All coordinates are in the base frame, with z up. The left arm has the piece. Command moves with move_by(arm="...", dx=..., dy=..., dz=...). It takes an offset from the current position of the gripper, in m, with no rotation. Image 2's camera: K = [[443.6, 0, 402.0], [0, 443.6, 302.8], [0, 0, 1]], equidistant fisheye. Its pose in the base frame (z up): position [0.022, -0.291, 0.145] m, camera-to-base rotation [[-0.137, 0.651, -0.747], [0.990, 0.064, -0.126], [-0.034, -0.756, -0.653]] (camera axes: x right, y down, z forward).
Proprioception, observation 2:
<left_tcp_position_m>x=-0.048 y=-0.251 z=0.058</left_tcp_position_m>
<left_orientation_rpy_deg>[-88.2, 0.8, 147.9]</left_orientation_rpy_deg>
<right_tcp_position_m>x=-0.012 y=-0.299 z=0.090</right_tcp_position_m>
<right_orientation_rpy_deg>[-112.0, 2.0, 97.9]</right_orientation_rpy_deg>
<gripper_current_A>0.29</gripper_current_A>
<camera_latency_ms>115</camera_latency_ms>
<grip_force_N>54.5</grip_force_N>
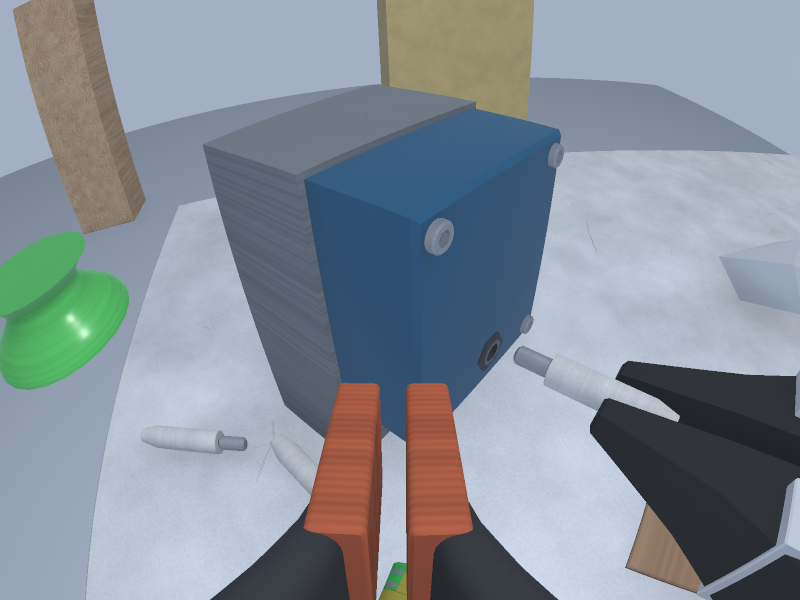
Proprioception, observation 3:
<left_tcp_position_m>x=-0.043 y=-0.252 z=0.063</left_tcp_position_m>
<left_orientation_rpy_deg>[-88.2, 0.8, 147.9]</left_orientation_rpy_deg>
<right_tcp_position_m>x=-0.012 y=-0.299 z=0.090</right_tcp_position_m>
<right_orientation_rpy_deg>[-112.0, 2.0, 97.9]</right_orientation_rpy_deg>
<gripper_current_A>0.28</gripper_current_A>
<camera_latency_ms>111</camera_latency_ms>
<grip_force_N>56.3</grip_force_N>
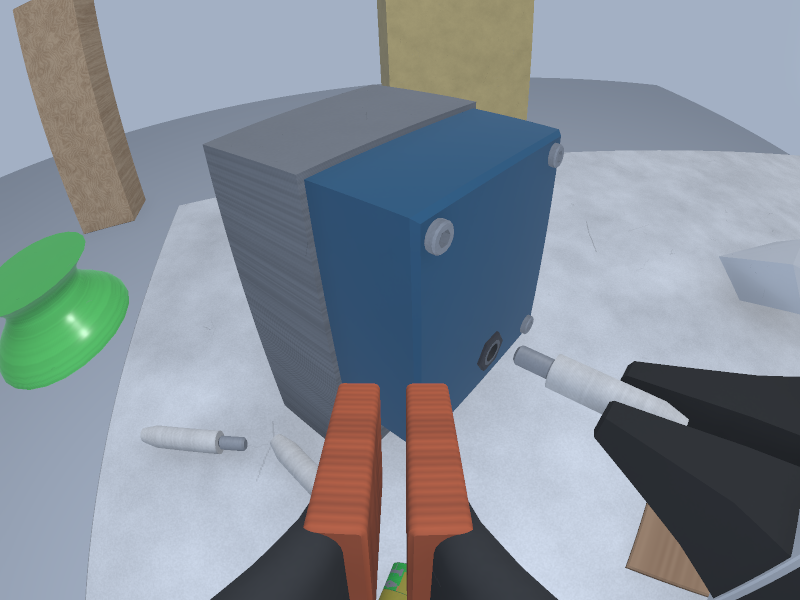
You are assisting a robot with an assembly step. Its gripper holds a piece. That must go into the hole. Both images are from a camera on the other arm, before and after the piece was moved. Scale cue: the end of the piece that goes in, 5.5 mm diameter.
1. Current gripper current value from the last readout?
0.28 A
